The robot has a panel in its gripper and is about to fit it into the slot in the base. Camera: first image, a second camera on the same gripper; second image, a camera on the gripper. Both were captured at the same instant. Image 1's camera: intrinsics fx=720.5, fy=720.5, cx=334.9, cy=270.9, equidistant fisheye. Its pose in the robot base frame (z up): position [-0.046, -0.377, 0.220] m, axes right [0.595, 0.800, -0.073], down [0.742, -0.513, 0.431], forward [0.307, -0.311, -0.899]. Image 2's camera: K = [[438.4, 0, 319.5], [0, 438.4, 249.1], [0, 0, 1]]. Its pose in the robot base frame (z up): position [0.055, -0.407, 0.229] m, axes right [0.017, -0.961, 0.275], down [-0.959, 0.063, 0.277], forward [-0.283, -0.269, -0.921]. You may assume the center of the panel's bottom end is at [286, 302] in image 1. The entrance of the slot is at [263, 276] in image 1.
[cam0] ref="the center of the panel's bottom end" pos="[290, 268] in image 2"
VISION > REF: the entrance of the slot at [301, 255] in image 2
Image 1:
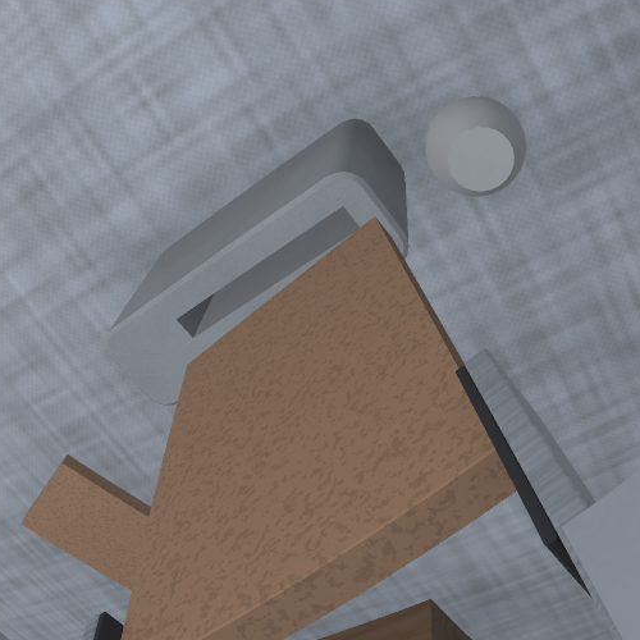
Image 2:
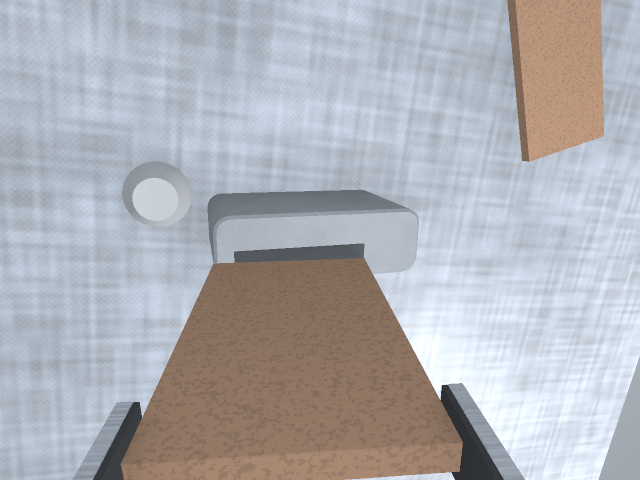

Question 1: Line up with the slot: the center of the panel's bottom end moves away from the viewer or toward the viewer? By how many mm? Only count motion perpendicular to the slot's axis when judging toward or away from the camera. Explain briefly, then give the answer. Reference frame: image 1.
Image 1: tip at [286, 302], slot at [263, 276]
Image 2: tip at [290, 268], slot at [301, 255]
Let g be the gap along the axis, d the offset away from image 1's camera, and s the offset to the right in image 1
s ≈ 7.3 mm
In image 1 it looks 3.8 mm out along the axis: 0.47 g + 0.88 d - 0.04 s = 3.8
In image 2 it looks -6.5 mm across the axis (right is positive): 1.0 d + 0.04 s = -6.5
Solving: g = 21.4 mm, d = -6.8 mm
Answer: away, 6.8 mm
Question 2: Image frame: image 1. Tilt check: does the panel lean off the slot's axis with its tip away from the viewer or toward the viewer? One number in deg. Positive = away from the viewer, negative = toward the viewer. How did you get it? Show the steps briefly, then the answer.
Tip at [286, 302]
50 mm back along its center line: [290, 408]
If it were straight, that would be at [247, 442]
The difference has a component of 41.3 px toward the viewer
At about 4.68 px/mm, that's 41.3 / 4.68 = 8.8 mm
Its tail end leans asin(8.8 / 50) = 10° that way, so its tip points away from the viewer
Answer: 10
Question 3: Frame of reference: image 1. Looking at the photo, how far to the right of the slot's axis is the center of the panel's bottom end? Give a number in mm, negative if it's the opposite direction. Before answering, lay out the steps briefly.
Tip at [286, 302], slot at [263, 276]
Gap along the axis ≈ 21.5 mm
Pushed straight in, it lands at [297, 262]
Its miss has a component of 28.6 px to the right
Scale that way ≈ 3.92 px/mm
Offset = 28.6 / 3.92 = 7.3 mm
Answer: 7.3
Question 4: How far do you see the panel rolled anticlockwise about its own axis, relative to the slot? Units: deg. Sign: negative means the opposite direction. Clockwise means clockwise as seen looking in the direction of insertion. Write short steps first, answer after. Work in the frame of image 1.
Across its tip, its midline runs from [196, 373] to [383, 226]
Matched to the slot, that would run from [193, 370] to [385, 229]
So it's rolled about 2° anticlockwise
Answer: 2
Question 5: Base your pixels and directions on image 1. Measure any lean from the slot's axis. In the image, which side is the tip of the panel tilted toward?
Left
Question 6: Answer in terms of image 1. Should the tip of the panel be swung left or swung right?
It should be swung right.
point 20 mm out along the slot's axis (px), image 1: [249, 313]
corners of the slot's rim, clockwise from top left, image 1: [176, 319], [343, 205], [360, 228], [193, 338]
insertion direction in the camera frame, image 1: [0.07, -0.43, 0.90]
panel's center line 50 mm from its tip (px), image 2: [292, 334]
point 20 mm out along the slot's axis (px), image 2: [314, 270]
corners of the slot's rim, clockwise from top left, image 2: [233, 251], [364, 243], [363, 258], [234, 268]
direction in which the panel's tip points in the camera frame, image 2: [-0.08, -0.30, 0.95]
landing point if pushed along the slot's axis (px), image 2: [279, 252]
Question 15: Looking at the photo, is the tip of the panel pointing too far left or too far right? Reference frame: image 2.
It's pointing too far right.
